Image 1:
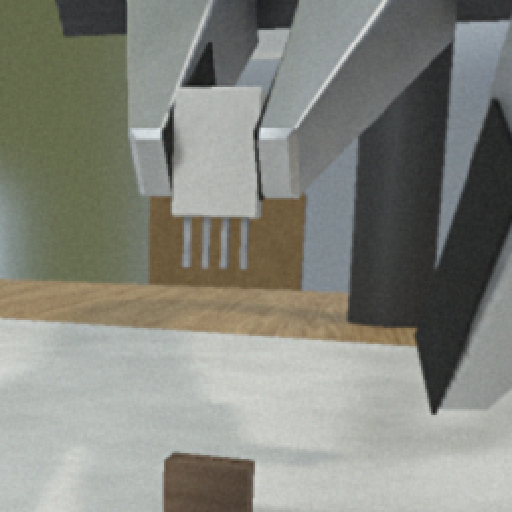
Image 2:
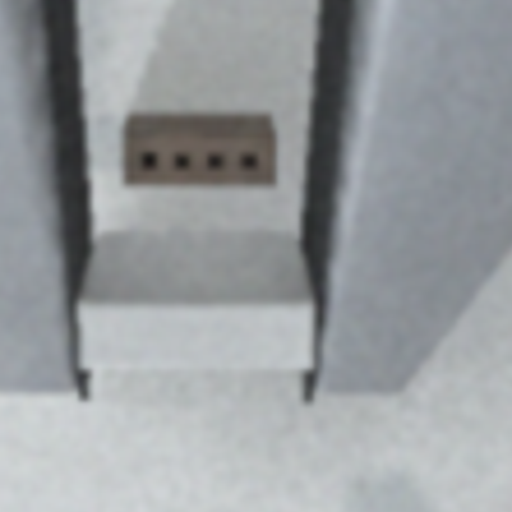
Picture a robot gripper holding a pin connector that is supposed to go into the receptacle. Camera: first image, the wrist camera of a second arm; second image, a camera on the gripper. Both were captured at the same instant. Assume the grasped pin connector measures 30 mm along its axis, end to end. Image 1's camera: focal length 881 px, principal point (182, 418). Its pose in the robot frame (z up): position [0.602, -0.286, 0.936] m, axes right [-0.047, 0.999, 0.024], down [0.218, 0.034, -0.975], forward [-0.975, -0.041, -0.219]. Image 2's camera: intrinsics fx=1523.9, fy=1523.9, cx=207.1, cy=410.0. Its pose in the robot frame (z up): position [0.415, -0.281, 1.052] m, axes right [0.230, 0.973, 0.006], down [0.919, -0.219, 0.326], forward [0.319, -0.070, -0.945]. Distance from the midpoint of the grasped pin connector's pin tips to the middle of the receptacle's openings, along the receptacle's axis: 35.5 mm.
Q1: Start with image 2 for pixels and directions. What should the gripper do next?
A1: It's lined up and straight, so guide it straight in.
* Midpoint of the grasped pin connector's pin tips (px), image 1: (214, 267)
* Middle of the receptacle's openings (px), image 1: (209, 458)
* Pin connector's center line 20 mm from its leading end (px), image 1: (218, 151)
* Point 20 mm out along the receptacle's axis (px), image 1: (213, 353)
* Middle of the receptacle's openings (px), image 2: (199, 160)
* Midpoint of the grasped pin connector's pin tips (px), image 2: (197, 234)
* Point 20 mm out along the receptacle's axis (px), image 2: (199, 198)
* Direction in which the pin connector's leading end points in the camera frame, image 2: [-0.01, -0.33, 0.95]
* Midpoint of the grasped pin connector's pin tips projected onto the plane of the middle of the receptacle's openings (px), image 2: (197, 160)
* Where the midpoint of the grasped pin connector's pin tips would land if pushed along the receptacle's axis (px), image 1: (208, 458)
